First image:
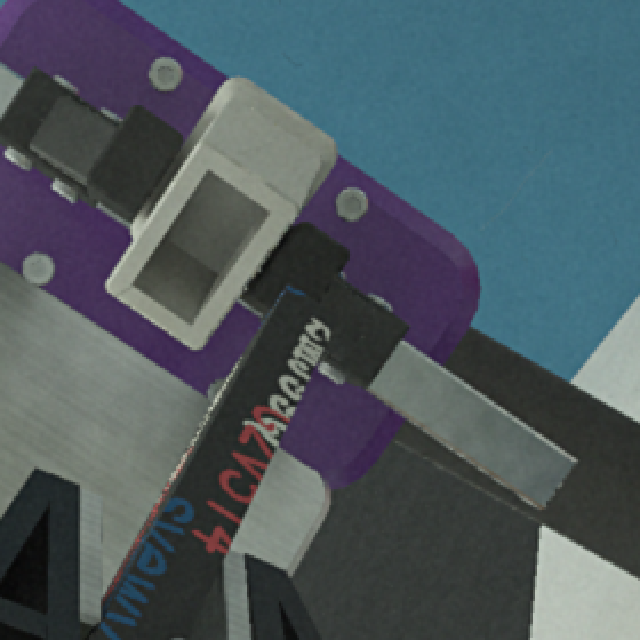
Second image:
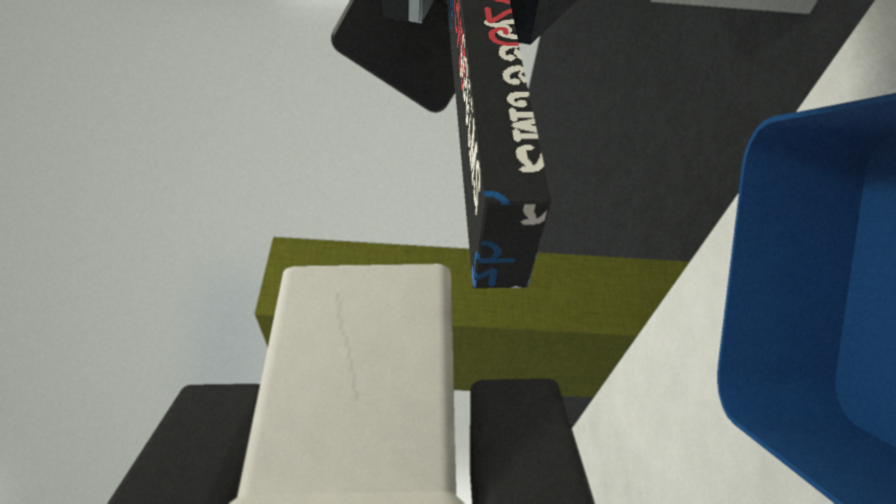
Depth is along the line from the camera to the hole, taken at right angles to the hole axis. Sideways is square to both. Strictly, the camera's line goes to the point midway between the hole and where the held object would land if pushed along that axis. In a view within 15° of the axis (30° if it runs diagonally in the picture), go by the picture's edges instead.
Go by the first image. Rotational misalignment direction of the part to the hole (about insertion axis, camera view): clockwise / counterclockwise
counterclockwise

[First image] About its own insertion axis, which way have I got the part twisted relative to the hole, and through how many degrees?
Counterclockwise, through 3 degrees.

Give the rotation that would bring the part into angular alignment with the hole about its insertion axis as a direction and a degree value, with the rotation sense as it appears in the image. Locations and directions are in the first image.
clockwise 3 deg

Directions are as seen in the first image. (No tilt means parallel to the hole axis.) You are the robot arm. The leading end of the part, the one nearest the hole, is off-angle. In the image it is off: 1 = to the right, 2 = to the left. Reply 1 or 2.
1

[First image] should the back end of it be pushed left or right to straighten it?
right

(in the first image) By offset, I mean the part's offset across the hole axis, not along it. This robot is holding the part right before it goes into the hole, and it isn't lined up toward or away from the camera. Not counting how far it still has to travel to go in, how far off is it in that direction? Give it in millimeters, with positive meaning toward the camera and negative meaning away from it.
-2 mm

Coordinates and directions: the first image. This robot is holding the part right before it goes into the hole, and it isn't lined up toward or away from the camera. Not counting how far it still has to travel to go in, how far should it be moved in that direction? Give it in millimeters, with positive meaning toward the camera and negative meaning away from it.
+2 mm

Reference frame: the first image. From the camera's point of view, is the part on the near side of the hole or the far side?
The far side.

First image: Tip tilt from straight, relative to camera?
2° toward the camera.

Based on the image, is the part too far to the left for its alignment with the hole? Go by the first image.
No

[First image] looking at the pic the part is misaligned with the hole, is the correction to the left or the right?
to the left
